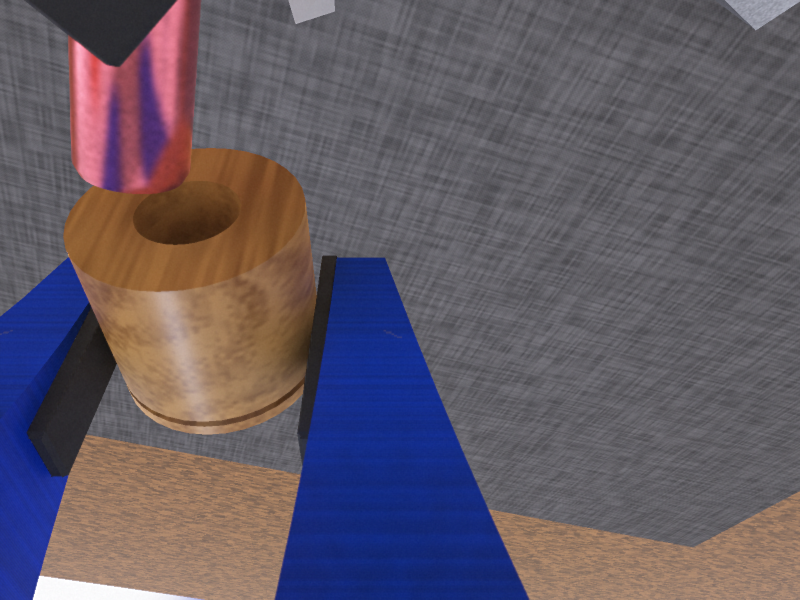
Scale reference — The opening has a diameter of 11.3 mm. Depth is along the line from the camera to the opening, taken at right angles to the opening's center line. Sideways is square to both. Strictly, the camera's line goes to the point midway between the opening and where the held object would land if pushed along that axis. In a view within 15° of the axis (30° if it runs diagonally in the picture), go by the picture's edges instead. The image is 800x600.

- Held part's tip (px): [132, 173]
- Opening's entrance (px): [187, 211]
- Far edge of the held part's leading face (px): [126, 155]
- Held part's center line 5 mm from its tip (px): [133, 124]
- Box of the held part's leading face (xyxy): [78, 155, 183, 194]
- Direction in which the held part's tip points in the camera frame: [-0.21, 0.84, 0.49]
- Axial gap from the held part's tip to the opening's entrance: 5.9 mm
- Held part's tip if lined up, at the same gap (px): [175, 163]
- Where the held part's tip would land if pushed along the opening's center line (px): [147, 220]
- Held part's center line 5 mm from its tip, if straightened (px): [117, 128]

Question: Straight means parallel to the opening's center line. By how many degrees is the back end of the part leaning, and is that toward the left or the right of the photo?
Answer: 17°, toward the right.

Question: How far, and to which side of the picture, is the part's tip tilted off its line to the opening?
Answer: 17° to the left

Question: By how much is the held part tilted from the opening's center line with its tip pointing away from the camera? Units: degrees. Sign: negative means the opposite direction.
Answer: -8
